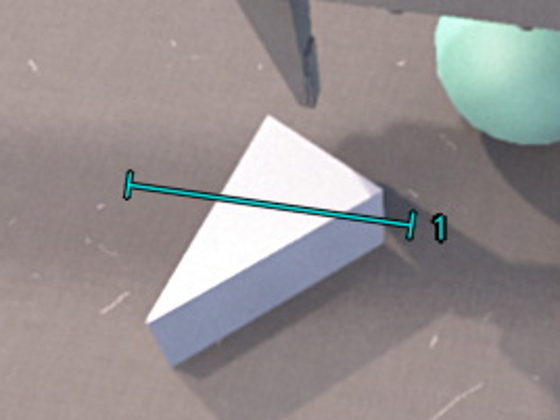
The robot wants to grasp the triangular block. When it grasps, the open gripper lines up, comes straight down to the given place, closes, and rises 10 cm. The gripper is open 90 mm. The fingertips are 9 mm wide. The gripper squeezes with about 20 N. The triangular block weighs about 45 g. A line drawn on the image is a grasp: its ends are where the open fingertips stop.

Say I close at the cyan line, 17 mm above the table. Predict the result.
It's held firmly, and lifts cleanly.
